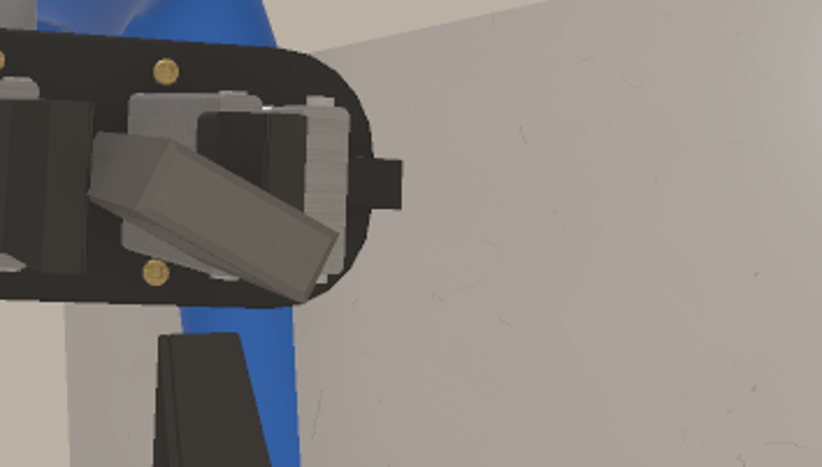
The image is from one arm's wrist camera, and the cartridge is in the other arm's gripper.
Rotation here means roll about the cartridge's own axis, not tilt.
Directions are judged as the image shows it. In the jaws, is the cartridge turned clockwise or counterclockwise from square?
clockwise
